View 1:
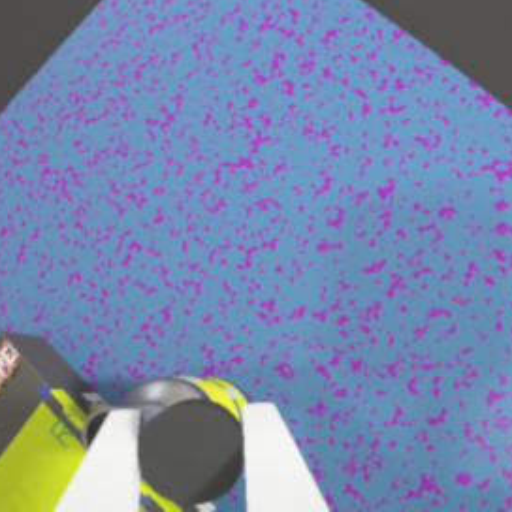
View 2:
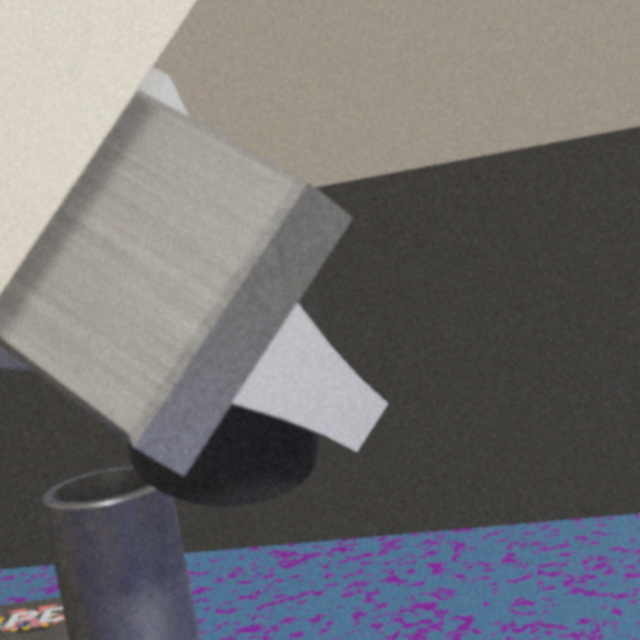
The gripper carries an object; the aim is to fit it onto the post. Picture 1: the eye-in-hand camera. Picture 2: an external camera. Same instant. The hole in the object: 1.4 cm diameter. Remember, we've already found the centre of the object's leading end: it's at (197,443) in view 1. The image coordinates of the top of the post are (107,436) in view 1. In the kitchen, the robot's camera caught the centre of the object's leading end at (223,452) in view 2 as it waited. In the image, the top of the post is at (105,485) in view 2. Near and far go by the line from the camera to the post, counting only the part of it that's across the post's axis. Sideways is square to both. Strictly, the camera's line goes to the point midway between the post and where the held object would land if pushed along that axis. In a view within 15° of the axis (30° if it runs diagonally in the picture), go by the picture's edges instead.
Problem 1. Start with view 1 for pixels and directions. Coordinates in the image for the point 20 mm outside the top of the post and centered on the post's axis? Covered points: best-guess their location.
(49,440)
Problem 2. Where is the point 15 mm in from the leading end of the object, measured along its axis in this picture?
(191,454)
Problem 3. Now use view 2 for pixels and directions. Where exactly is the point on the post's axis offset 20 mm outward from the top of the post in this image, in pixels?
(69,298)
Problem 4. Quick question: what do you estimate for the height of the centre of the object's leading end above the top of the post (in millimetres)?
6.2 mm
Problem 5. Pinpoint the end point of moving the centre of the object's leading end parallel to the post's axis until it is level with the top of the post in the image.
(235,516)
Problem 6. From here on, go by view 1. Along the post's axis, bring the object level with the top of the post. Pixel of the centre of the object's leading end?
(211,441)
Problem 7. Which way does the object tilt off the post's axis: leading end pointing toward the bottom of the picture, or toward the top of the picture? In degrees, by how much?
Up, 6 deg
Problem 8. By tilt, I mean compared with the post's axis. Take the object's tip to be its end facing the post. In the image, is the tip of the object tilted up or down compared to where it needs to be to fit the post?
up
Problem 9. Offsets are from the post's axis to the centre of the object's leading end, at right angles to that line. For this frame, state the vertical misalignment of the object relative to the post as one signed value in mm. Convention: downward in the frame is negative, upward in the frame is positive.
-3.6 mm
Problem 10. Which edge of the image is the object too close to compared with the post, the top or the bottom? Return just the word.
bottom
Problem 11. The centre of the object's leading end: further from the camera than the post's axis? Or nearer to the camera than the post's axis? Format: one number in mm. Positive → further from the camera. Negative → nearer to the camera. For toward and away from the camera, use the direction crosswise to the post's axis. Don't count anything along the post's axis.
-23.6
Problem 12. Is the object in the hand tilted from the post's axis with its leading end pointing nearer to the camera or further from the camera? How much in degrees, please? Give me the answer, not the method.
Further, 21 deg
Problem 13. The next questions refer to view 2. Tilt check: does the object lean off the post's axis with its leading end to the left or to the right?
Left
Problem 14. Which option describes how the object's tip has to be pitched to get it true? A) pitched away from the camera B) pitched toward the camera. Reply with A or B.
B
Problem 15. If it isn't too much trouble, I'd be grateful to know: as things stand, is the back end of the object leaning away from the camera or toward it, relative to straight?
Toward
